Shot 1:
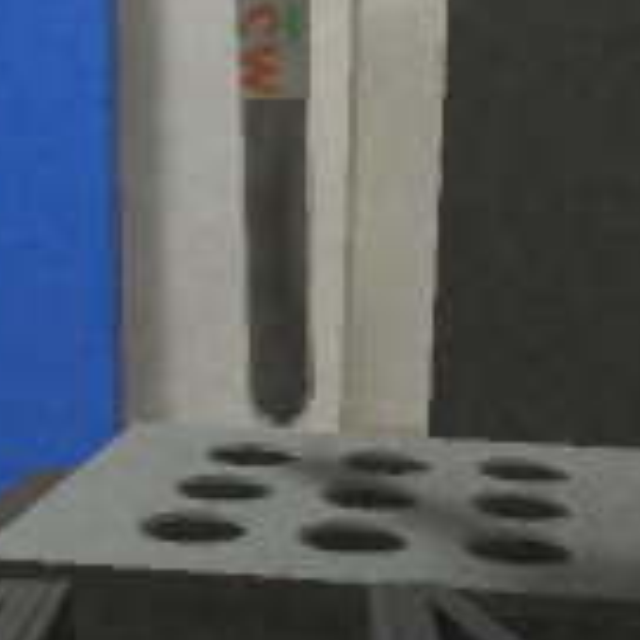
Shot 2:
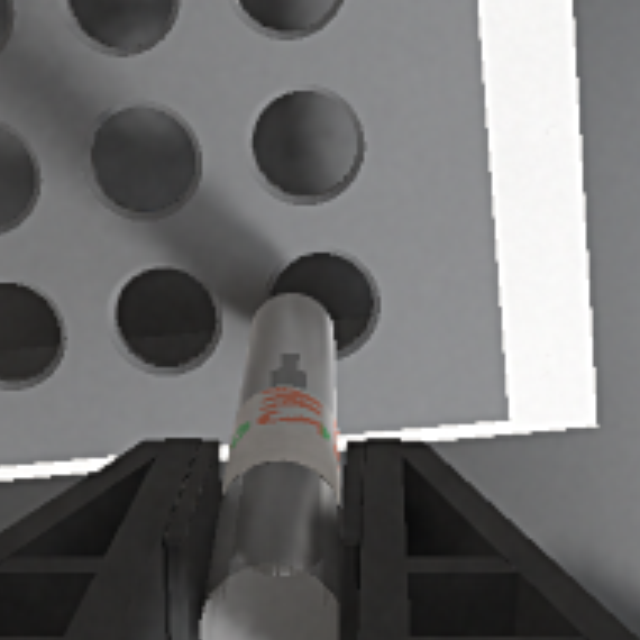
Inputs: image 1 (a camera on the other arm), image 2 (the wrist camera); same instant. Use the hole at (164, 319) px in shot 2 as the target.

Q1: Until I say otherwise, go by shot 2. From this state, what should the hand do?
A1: Swing the gripped sample tube's back end 2° left, pivoting on its tip. Shift the gripped sample tube 14.4 mm left. Then guide it straight in.
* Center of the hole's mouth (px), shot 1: [388, 461]
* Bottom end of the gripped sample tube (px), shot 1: [280, 427]
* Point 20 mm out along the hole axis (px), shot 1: [395, 304]
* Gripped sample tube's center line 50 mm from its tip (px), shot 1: [272, 15]
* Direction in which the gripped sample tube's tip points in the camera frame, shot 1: [0.01, 0.95, 0.31]
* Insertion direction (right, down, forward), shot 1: [-0.02, 0.95, 0.32]
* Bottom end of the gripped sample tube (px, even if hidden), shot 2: [292, 325]
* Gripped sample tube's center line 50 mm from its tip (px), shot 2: [282, 472]
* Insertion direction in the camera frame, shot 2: [0.00, -0.31, 0.95]
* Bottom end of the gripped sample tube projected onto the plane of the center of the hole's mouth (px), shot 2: [294, 318]
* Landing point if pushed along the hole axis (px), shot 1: [280, 453]
